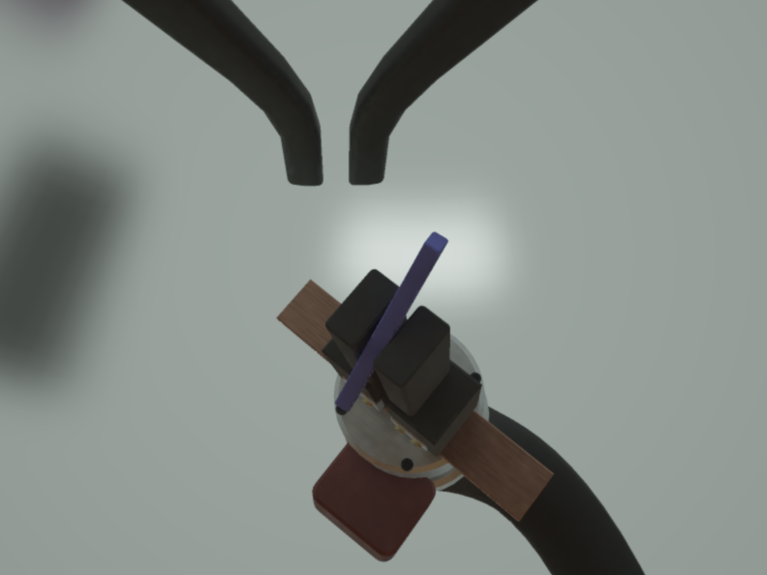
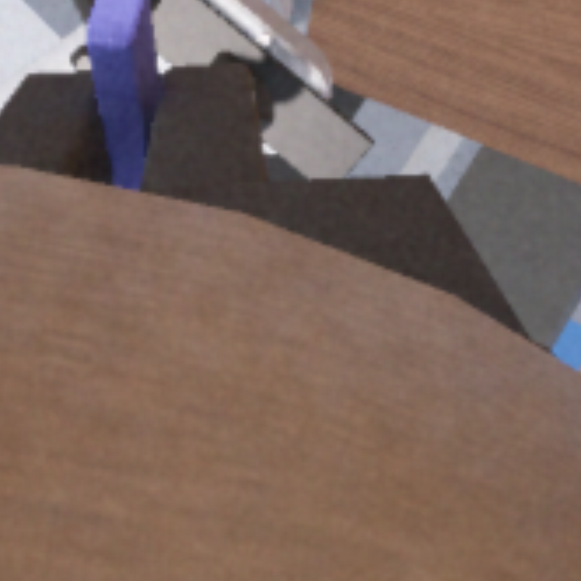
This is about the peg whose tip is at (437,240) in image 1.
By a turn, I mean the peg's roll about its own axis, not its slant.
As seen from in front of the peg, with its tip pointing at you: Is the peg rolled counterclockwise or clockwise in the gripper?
counterclockwise

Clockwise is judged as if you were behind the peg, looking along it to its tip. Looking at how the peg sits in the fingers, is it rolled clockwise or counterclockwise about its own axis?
clockwise

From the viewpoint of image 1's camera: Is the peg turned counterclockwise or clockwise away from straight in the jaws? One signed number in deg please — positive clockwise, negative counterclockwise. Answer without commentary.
-12

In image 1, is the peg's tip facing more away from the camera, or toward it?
toward

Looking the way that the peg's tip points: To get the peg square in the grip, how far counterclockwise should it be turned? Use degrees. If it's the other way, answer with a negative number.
12
